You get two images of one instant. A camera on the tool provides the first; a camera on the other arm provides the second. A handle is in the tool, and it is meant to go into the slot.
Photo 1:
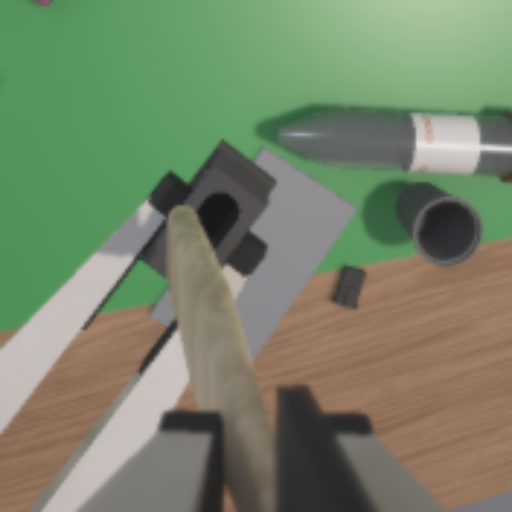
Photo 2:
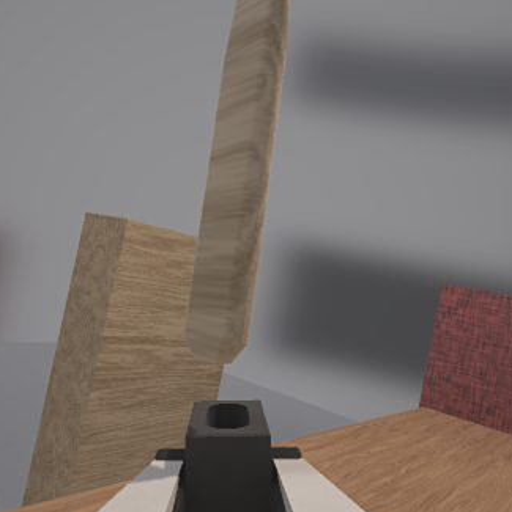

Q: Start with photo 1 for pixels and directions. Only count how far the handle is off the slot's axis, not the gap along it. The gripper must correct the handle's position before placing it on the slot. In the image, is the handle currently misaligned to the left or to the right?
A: To the left

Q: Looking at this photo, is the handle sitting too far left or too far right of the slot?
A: It's sitting too far left.

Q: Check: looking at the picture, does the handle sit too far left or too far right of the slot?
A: Too far left

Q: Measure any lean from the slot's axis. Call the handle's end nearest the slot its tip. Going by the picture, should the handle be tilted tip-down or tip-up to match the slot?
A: tip-down

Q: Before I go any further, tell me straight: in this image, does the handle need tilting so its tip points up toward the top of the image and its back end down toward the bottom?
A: No

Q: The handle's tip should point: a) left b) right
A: b

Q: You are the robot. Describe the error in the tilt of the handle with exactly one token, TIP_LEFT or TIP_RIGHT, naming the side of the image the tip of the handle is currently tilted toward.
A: TIP_LEFT

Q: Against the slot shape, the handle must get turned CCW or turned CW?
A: CW

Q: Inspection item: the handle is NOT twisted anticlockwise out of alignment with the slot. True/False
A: False
